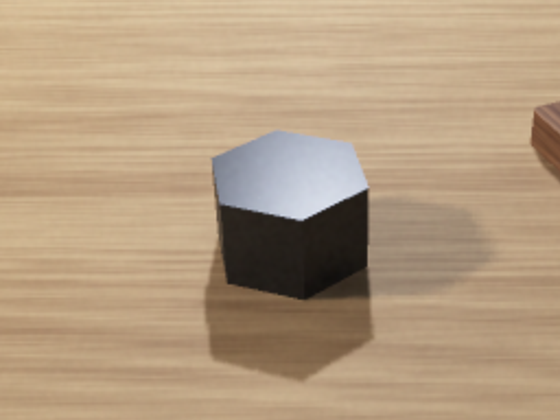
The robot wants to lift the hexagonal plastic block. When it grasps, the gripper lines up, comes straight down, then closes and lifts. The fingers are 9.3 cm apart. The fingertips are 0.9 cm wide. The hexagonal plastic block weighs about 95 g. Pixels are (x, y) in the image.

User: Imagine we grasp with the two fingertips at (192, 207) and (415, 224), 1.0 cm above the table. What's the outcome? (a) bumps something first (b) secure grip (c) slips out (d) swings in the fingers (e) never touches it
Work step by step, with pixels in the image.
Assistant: Way in: clear.
The fingers overlap it by 2.8 cm from their tips.
Width at the pads: 5.7 cm
Once gripped, the pads press on it about 25° from head-on.
Weight: about 95 g
Center of mass: (290, 212), 1.1 cm horizontally from the middle of where it's gripped
The pads can hold that.
Answer: b
